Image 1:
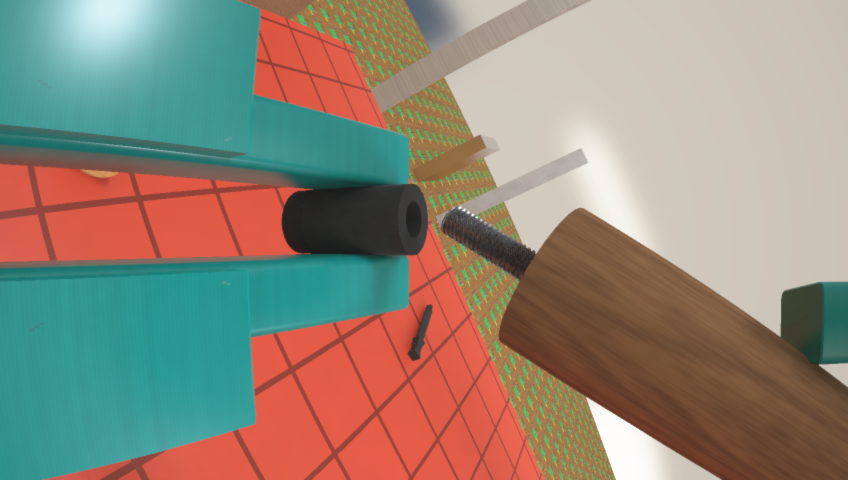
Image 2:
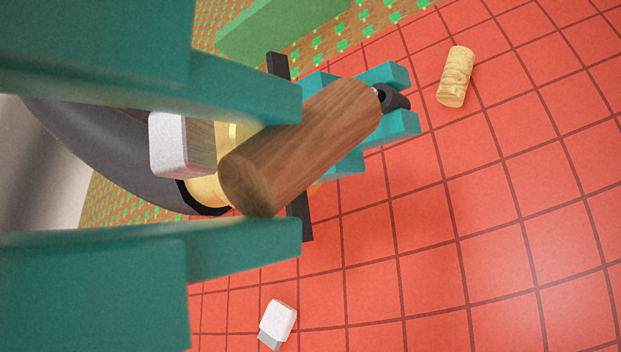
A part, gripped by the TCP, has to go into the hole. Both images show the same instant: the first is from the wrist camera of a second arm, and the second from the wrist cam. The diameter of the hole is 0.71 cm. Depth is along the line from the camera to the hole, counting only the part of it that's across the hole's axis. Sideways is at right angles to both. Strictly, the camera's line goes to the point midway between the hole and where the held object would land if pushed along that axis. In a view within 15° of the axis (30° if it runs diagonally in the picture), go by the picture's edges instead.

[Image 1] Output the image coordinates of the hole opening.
(413, 219)
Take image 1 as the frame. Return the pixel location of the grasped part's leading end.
(450, 219)
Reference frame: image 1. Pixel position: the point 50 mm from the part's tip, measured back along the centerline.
(692, 370)
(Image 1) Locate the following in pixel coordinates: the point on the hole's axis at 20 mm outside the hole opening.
(517, 218)
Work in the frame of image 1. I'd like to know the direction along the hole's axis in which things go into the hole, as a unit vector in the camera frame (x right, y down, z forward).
[-0.91, 0.00, 0.41]
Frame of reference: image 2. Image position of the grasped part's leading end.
(372, 92)
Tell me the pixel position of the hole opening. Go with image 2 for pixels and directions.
(379, 96)
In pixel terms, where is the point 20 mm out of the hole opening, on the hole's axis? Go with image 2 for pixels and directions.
(359, 86)
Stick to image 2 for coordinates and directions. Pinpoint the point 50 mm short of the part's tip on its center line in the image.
(313, 136)
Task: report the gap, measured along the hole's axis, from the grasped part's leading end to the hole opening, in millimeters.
7.5 mm
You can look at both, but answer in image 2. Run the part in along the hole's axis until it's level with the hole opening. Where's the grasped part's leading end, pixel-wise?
(378, 96)
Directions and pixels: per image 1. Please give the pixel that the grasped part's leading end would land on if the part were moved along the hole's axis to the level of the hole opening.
(413, 219)
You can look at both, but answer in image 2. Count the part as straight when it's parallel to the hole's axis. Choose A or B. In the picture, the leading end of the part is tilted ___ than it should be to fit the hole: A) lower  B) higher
B
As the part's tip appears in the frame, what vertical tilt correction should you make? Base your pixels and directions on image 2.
Tip tilted down
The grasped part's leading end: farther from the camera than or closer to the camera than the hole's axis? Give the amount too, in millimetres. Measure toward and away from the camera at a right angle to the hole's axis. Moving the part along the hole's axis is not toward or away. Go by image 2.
0.0 mm
